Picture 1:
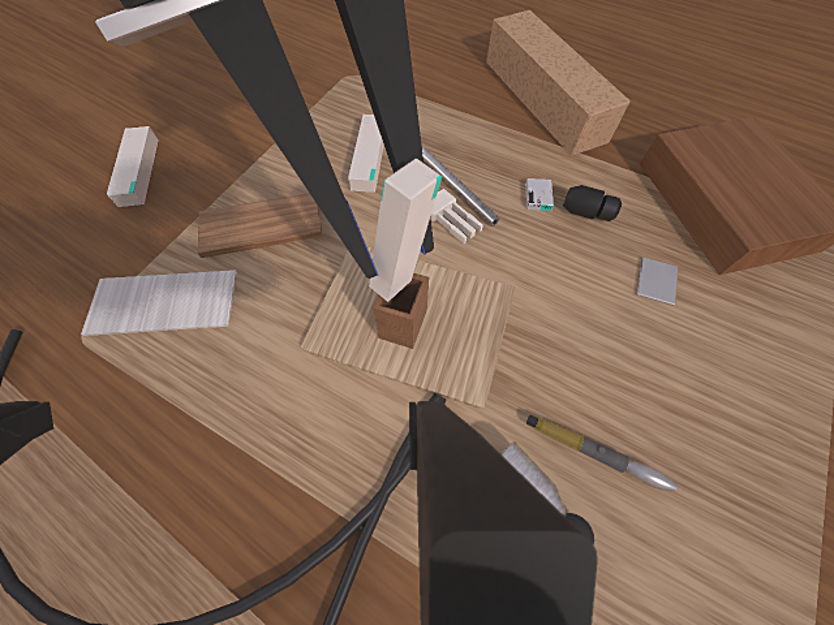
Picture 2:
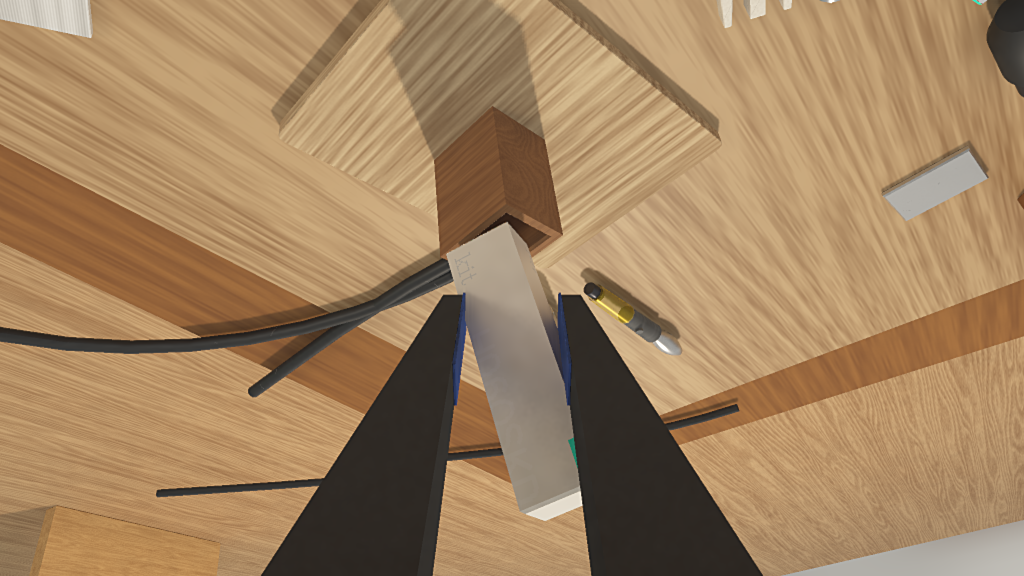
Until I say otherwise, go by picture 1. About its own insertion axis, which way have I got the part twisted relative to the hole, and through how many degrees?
Clockwise, through 21 degrees.
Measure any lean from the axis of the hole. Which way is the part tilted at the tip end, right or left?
Left
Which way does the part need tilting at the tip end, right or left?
Right
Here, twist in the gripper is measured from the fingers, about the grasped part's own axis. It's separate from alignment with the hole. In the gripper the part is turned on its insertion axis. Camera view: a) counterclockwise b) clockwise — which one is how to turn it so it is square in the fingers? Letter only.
b
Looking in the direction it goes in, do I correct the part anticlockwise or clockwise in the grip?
clockwise
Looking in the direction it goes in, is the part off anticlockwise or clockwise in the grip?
anticlockwise
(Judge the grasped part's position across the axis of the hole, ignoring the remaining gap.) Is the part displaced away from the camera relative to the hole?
Yes
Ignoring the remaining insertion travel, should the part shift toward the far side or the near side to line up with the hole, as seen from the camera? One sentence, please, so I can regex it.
It should shift toward the near side.
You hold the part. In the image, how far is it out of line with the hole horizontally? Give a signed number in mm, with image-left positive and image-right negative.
+6.0 mm
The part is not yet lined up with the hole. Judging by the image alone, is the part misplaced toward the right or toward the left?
Toward the left
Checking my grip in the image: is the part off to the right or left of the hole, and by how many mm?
Left, 6.0 mm
